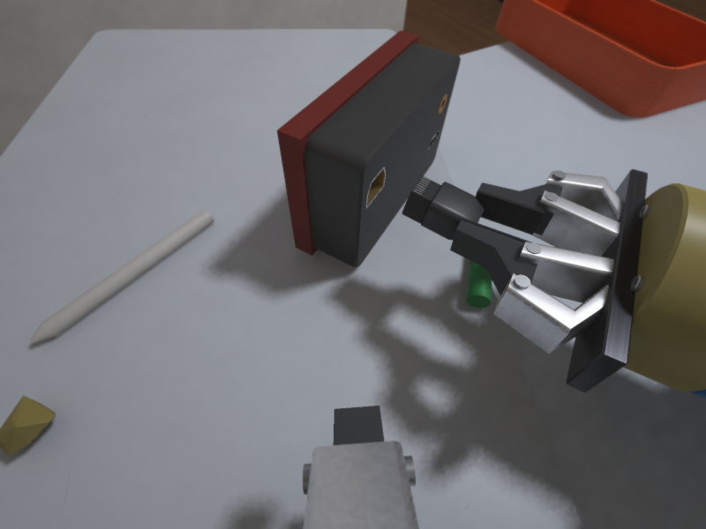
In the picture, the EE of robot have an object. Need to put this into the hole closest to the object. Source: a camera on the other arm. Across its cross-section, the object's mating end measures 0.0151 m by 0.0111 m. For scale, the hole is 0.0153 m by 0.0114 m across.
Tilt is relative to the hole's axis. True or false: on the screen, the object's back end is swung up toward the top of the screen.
False

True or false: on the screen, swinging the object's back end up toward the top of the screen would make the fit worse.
False

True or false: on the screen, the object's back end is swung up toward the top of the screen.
False

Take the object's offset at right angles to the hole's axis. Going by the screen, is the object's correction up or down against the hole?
The correction is down on the screen.

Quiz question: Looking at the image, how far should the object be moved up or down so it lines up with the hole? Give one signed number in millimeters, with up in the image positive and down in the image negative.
-2.9 mm

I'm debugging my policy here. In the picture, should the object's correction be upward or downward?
Downward

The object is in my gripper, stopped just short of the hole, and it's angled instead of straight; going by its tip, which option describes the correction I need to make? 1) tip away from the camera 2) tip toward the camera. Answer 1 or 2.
1

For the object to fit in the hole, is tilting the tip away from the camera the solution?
Yes

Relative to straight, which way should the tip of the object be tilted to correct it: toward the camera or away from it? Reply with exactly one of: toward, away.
away

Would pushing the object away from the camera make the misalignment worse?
No
